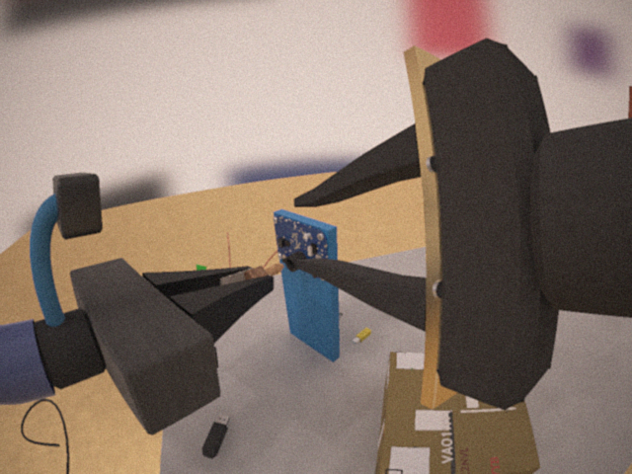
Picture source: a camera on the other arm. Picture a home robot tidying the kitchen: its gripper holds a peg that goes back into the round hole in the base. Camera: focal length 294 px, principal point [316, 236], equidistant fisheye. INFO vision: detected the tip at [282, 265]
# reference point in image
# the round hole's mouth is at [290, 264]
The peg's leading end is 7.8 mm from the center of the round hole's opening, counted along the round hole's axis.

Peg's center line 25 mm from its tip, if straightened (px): [262, 276]
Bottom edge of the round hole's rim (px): [292, 269]
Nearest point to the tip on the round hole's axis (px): [284, 267]

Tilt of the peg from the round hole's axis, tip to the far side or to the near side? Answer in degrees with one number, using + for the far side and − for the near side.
0
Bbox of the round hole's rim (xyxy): [286, 259, 294, 269]
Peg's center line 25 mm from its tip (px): [262, 276]

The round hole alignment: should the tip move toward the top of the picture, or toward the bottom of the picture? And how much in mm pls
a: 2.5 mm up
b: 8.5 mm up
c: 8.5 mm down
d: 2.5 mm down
d

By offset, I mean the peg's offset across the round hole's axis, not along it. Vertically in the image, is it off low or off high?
High
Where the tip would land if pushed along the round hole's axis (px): [288, 262]

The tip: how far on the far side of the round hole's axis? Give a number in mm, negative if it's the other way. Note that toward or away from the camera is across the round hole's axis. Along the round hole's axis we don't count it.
1.1
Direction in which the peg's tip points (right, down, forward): [0.71, -0.34, 0.62]
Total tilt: 0°
